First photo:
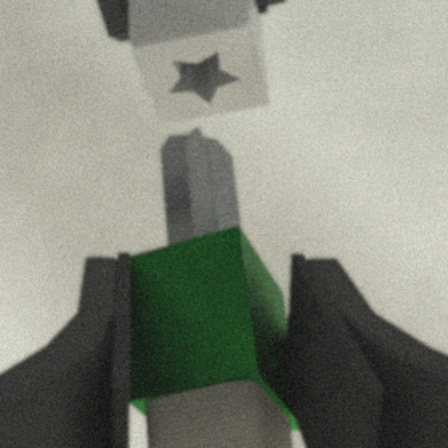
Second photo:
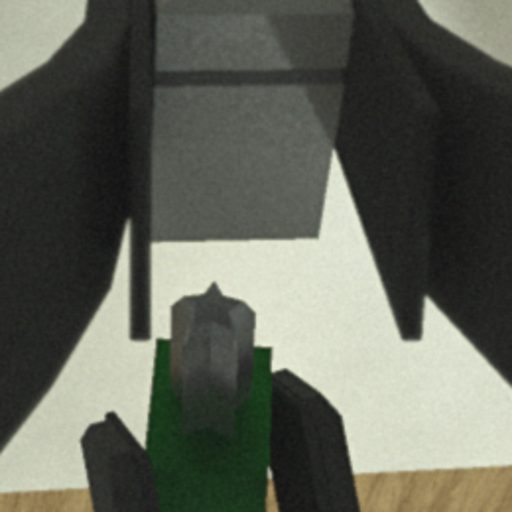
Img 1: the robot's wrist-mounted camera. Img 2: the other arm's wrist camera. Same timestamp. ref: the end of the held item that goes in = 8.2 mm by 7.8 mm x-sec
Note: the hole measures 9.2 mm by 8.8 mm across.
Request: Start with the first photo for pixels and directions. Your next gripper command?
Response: Tilt the held item's rear end 3° left, pivoting on its tip. Roll it 8° clockwise, as seen from its rear end. Shift the held item 1.5 mm right and 3.7 mm farther from the camera. Then guide it straight in.
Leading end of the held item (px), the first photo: x=191, y=142
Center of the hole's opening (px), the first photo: x=201, y=78
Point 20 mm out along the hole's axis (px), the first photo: x=208, y=210
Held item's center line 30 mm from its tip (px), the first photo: x=216, y=387
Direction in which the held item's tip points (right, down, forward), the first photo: [-0.05, -0.84, 0.54]
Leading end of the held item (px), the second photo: x=212, y=306
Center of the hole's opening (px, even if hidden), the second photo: x=225, y=177
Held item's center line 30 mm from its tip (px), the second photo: x=208, y=465
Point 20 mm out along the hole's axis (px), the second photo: x=213, y=315
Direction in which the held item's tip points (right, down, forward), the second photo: [-0.02, -0.76, -0.65]
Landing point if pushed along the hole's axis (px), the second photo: x=220, y=212
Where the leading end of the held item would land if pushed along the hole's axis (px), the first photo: x=188, y=57
